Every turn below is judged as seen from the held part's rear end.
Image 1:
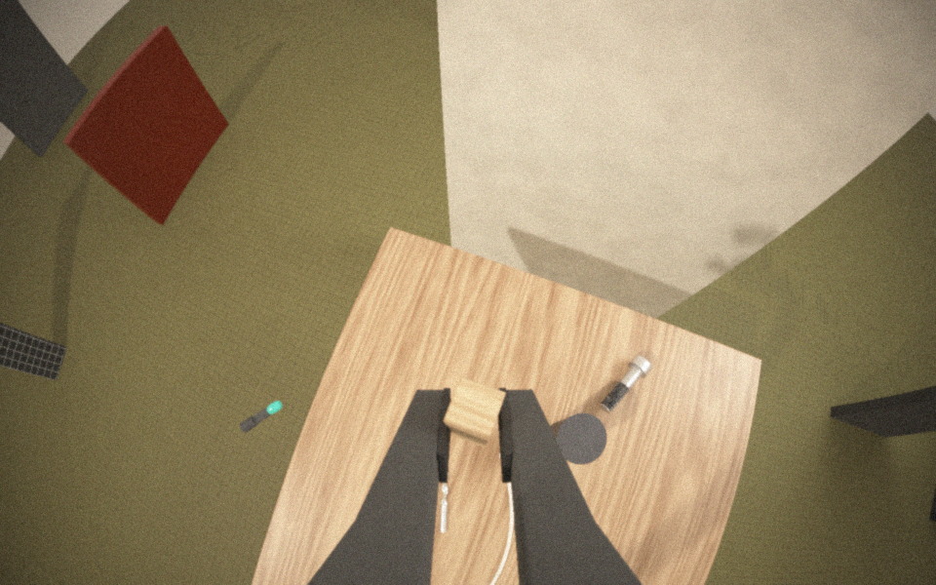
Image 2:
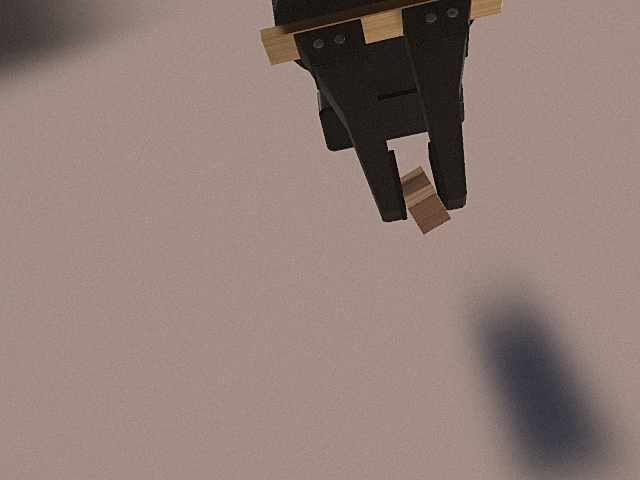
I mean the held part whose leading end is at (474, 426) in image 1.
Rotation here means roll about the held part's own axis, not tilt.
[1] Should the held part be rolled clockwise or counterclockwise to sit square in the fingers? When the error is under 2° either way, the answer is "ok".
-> Counterclockwise
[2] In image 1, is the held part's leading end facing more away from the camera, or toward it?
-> Away
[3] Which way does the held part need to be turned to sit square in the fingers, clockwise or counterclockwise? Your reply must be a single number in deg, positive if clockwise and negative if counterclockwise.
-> -20
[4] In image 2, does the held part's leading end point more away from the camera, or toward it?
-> Toward
